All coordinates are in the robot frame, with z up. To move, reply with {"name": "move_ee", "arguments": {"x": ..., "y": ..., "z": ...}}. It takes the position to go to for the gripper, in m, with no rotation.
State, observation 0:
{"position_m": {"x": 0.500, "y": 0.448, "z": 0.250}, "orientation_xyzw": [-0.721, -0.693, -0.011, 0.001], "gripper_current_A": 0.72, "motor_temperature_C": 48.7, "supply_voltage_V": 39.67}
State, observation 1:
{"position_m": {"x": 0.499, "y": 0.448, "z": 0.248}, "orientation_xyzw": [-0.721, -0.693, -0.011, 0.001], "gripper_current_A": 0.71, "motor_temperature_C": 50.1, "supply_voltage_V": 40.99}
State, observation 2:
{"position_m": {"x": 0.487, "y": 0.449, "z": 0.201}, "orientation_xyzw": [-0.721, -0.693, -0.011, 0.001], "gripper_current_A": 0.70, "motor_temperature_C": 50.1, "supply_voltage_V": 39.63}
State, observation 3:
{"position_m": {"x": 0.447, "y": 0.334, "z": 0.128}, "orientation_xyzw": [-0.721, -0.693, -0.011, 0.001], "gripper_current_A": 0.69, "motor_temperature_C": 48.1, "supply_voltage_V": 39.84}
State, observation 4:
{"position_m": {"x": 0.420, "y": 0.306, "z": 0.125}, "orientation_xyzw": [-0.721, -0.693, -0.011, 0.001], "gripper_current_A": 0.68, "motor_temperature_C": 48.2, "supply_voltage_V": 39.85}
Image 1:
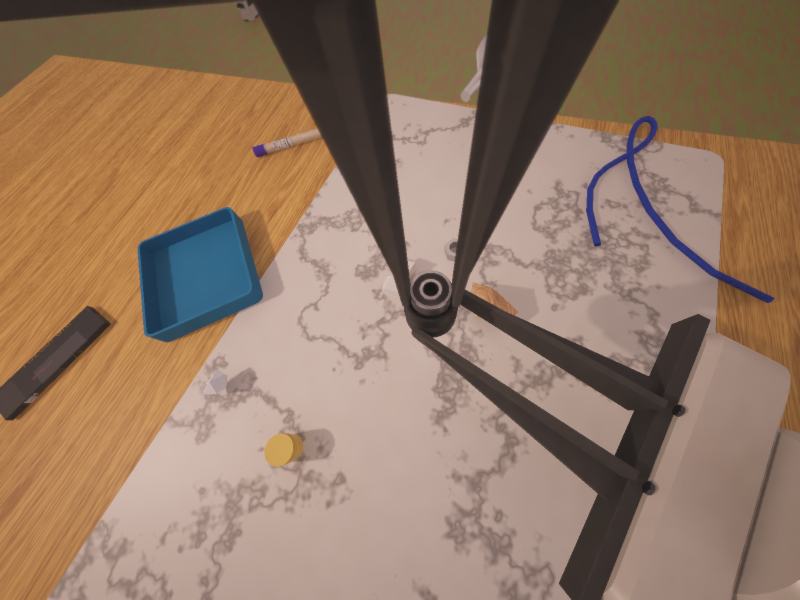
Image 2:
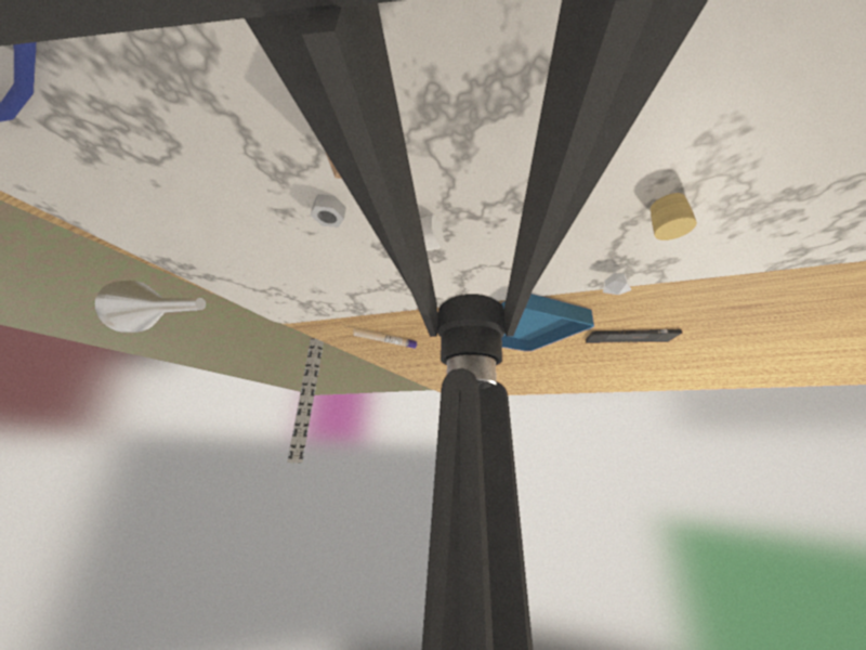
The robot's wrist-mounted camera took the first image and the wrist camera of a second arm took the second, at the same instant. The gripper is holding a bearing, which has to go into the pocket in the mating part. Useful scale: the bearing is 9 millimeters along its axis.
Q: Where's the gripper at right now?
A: {"x": 0.420, "y": 0.306, "z": 0.125}

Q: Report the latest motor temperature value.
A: 48.2 C
